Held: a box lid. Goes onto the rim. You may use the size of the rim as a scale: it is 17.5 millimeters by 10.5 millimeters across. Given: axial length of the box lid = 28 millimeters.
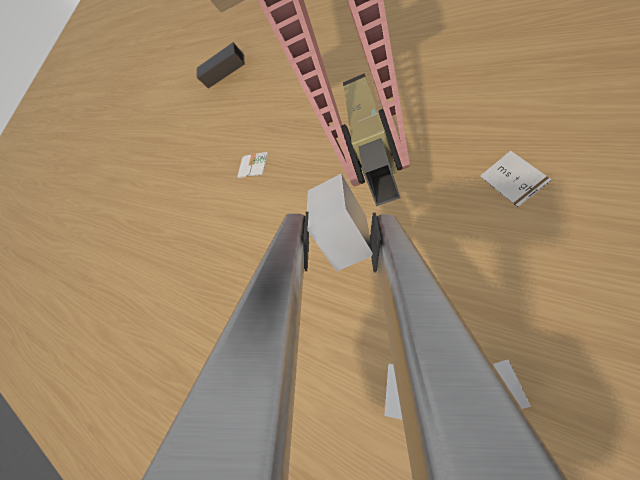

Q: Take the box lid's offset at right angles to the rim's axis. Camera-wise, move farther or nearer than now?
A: Nearer
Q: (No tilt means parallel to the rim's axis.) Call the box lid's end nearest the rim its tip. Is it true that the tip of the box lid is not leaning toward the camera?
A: Yes
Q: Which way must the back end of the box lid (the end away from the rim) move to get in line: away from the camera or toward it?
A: Away from the camera
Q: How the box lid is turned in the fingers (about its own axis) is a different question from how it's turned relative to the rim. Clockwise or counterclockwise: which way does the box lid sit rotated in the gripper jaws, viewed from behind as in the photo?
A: Counterclockwise
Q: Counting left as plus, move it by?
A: -19.0 mm
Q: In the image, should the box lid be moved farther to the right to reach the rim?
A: Yes
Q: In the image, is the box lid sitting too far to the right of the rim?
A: No
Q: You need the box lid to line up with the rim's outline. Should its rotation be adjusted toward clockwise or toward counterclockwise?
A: It should be adjusted toward clockwise.
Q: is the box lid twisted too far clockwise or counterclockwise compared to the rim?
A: counterclockwise
